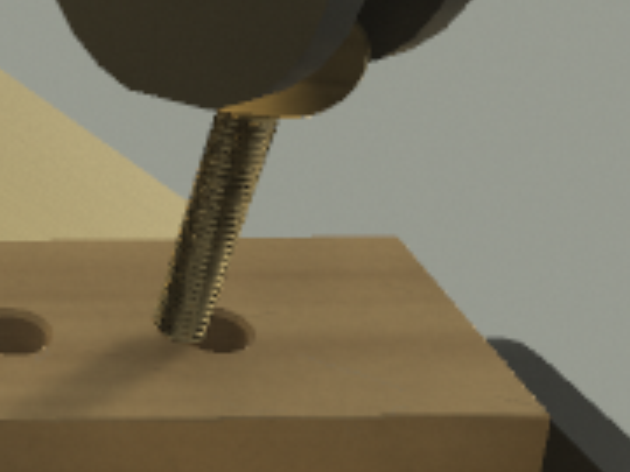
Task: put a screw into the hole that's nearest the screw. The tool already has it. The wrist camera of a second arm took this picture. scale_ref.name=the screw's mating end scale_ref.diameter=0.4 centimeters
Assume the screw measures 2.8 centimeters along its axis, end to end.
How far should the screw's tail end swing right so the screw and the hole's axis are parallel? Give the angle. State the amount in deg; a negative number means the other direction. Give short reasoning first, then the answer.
Tip at (178,325)
10 mm back along its center line: (213,219)
If it were straight, that would be at (188,204)
The difference has a component of 25.9 px right
At about 15.0 px/mm, that's 25.9 / 15.0 = 1.7 mm
Its tail end leans asin(1.7 / 10) = 10° that way, so its tip points left
Final answer: -10
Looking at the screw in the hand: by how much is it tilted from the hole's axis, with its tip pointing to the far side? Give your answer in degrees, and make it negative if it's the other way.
7
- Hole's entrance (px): (212,328)
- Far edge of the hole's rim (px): (213,309)
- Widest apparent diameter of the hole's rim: 73 px
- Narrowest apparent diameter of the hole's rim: 38 px
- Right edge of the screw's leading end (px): (206,334)
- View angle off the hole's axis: 57°
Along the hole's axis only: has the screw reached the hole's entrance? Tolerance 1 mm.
Yes
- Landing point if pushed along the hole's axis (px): (178,332)
